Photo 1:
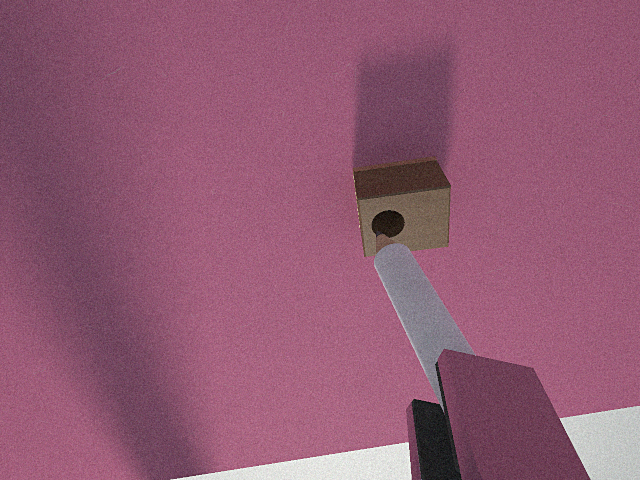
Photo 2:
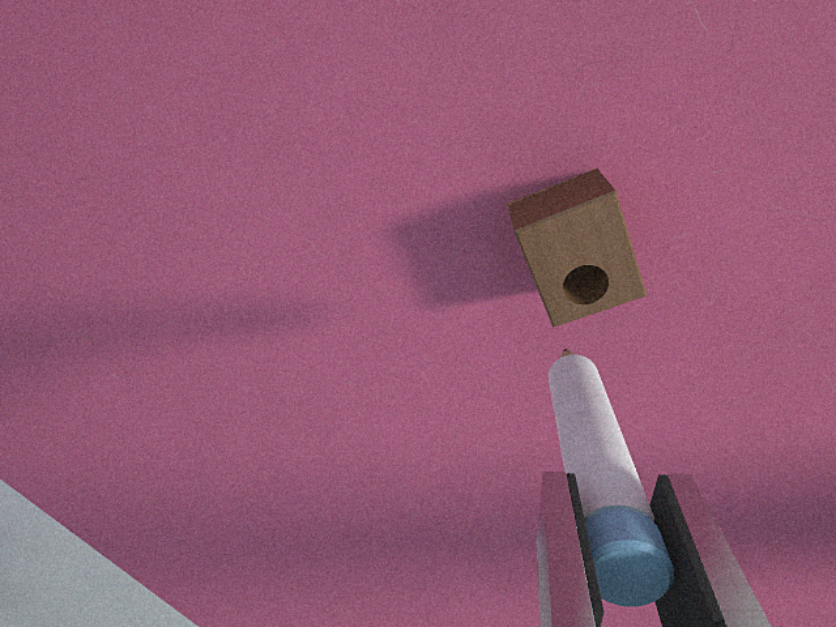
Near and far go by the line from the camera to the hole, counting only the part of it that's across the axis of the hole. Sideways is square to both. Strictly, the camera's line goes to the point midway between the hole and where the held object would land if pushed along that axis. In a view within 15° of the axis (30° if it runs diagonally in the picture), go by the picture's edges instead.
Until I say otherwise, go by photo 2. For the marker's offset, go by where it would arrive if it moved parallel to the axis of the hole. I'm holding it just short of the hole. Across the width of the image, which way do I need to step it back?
To the right.
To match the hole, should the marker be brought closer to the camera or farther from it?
Closer
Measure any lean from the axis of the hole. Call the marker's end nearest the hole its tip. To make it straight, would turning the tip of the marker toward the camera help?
Yes
